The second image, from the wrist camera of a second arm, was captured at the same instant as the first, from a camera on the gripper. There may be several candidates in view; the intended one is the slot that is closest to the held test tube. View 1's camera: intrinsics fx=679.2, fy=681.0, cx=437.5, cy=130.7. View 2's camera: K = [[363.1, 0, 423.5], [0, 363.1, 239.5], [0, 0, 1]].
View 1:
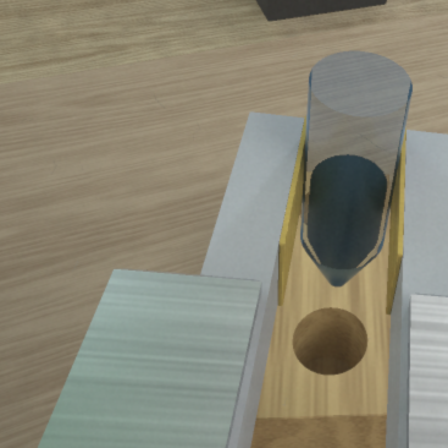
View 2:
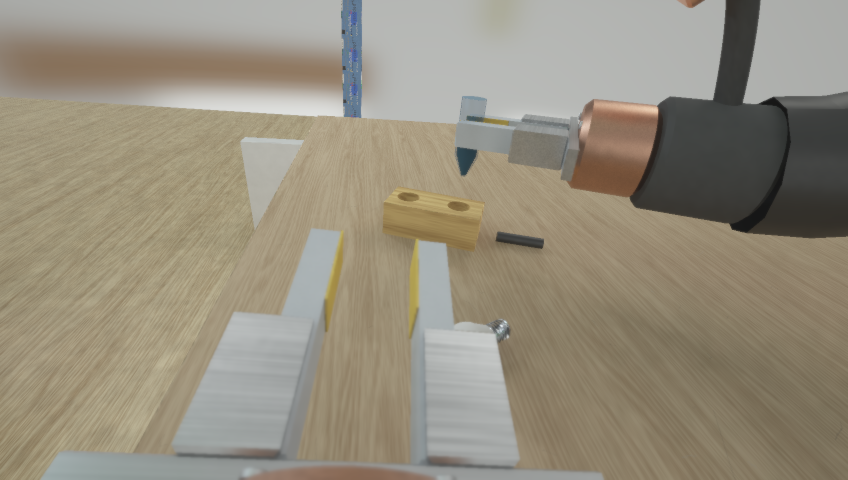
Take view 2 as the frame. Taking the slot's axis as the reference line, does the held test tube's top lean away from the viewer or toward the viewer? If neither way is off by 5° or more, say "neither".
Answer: neither

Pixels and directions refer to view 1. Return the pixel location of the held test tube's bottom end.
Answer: (337, 278)

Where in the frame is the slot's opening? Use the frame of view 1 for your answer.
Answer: (330, 340)

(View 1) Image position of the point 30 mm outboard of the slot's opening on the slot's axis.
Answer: (338, 269)

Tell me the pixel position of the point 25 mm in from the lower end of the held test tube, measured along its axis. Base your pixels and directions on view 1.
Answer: (346, 206)

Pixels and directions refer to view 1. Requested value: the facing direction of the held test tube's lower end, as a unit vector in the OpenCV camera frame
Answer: [-0.17, 0.73, 0.66]

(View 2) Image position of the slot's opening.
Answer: (458, 206)

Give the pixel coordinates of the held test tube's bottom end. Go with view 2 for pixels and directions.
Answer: (463, 175)

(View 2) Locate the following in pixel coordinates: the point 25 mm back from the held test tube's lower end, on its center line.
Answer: (467, 143)

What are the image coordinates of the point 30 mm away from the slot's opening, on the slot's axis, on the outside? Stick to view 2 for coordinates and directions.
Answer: (464, 171)

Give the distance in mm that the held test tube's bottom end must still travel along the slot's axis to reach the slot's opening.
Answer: 26 mm

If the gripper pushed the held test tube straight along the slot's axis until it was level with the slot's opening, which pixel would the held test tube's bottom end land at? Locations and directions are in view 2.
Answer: (458, 206)

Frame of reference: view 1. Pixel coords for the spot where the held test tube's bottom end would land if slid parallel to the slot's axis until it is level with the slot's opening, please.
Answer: (330, 339)

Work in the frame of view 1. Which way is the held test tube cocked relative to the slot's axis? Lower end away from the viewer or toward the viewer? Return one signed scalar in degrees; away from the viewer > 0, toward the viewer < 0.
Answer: -0.2

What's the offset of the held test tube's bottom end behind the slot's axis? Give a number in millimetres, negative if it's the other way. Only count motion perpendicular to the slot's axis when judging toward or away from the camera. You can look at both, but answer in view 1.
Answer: 0

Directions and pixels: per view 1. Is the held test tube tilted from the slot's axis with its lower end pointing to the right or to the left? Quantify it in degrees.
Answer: Left, 0.3°
